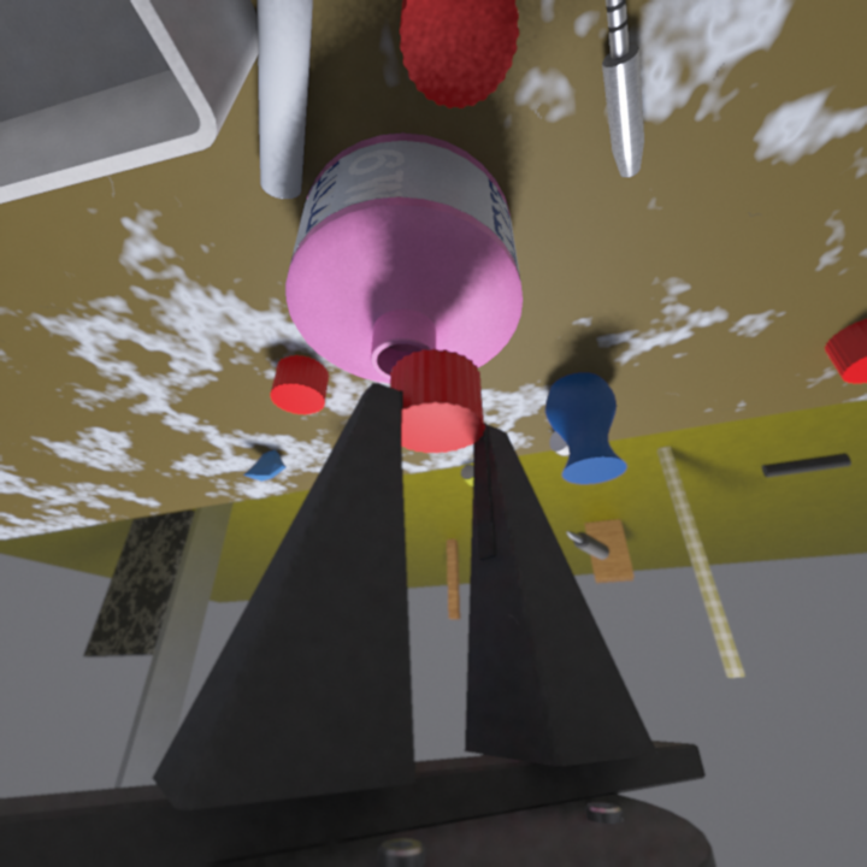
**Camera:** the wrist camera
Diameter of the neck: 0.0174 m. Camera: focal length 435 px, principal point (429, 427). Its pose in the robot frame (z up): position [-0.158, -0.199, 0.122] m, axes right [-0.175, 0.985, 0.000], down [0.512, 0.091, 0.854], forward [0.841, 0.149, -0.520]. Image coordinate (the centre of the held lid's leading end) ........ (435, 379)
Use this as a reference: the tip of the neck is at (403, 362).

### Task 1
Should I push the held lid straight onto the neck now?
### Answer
No. Move the held lid 8.2 mm left and 1.1 mm away from the camera. Then slide it straight on.
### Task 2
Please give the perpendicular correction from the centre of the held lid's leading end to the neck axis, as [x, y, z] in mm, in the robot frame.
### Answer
[2.3, -7.9, 0.0]
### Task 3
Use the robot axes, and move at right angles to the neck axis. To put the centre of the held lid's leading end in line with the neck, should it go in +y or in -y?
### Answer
-y
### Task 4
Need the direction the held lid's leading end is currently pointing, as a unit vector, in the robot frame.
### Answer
[0.00, 0.00, -1.00]
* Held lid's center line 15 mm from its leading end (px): (435, 430)
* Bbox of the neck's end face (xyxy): [370, 339, 436, 382]
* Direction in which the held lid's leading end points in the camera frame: [0.00, -0.86, 0.52]
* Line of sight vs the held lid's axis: 52.4 degrees
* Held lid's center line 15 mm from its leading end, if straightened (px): (435, 430)
